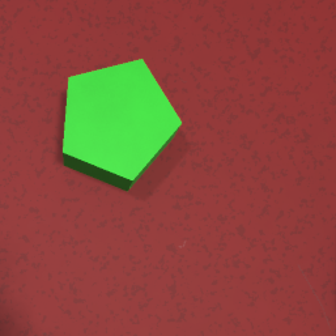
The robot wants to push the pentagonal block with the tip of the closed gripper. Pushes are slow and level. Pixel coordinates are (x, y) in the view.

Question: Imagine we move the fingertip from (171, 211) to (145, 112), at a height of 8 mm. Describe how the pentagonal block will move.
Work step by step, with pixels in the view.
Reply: In the view, it goes mostly up.
The center of mass is at (115, 126).
The push's line passes right of the center of mass.
Pushing up, right of the center of mass, turns it counterclockwise.
Answer: It slides, and turns counterclockwise by about 25° (seen from above).
